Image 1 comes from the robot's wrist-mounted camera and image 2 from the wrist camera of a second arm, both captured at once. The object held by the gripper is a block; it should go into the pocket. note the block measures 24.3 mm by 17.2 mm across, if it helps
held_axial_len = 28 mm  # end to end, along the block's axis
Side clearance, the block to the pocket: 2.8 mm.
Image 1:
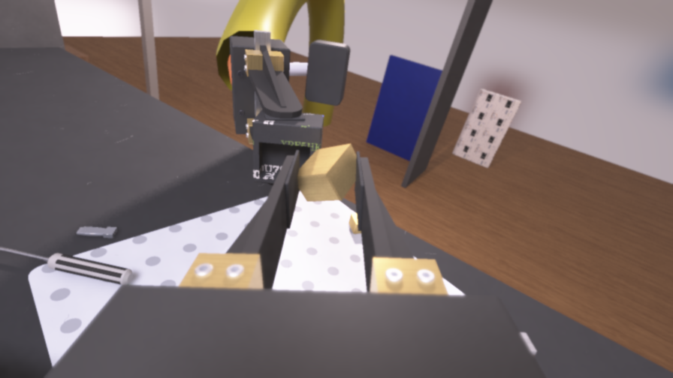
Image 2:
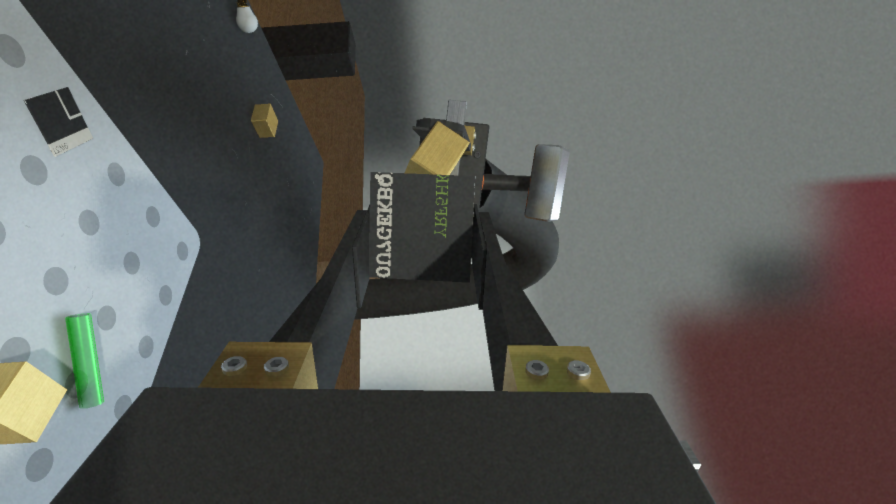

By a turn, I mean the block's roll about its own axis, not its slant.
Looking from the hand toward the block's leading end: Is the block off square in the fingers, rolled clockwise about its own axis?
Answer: no
